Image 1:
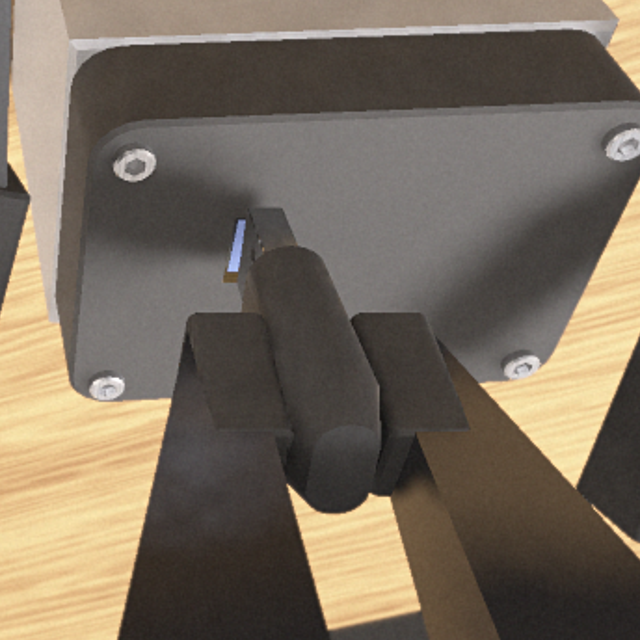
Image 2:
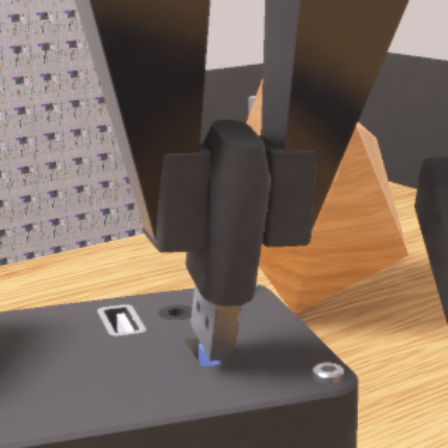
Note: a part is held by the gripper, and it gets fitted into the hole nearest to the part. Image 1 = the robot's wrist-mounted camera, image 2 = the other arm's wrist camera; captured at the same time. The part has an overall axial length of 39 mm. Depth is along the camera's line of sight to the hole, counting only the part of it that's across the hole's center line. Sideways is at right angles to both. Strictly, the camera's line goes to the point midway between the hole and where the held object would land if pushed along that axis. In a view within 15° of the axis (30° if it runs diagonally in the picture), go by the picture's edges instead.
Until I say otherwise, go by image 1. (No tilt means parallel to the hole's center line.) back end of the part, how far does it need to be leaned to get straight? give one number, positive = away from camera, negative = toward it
+11°

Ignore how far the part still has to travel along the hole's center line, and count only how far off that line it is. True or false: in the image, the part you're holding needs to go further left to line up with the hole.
True

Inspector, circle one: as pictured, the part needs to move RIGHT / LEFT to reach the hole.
Left

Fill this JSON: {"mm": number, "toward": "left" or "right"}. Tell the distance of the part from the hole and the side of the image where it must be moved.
{"mm": 2, "toward": "left"}

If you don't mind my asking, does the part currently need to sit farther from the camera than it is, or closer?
farther

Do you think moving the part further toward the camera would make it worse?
Yes
